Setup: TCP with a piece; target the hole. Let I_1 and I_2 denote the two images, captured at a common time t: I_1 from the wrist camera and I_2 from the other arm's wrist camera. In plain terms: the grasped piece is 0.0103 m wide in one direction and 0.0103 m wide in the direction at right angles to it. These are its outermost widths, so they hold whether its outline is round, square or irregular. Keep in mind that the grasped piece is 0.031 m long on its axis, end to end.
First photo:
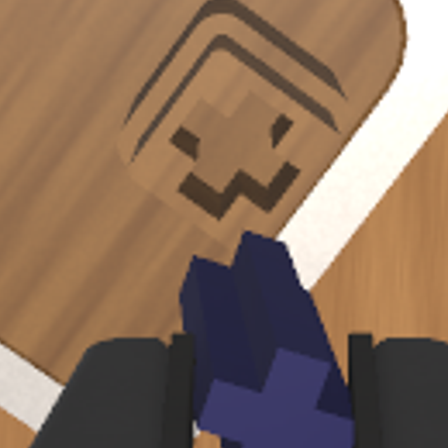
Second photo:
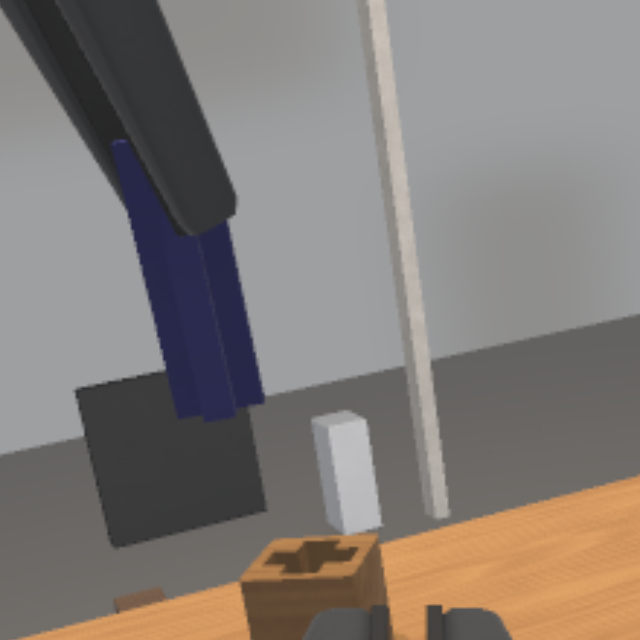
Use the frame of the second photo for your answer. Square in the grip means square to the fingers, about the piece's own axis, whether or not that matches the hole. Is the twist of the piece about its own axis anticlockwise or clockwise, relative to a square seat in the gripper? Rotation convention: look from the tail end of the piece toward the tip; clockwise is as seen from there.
Clockwise

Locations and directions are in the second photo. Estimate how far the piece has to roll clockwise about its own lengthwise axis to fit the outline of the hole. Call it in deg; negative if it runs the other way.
+18

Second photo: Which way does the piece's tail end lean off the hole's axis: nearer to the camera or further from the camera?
Nearer

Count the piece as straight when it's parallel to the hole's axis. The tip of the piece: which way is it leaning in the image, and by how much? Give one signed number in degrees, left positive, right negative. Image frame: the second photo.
-2°

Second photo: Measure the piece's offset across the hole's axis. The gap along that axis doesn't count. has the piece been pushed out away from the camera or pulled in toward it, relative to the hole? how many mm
pulled in toward the camera, 2.9 mm

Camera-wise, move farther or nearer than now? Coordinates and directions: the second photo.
Farther

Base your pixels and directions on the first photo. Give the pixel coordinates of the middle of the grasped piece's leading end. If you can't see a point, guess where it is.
(244, 293)

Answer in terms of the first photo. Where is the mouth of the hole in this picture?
(234, 156)

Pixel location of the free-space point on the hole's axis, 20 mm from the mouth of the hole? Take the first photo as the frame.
(235, 195)

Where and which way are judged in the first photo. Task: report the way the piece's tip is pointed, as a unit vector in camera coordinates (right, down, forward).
[-0.05, -0.28, 0.96]

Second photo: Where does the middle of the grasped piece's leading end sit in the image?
(221, 406)

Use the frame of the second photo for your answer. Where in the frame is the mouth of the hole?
(310, 556)

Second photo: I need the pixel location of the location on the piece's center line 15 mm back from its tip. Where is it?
(193, 280)

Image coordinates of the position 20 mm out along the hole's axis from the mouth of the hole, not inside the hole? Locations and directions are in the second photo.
(284, 403)

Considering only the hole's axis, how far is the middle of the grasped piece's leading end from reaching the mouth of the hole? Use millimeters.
21.5 mm

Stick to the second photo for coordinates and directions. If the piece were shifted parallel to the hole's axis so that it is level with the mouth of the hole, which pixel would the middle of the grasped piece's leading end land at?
(253, 574)

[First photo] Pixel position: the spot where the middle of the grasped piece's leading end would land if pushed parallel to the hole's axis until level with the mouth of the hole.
(243, 239)
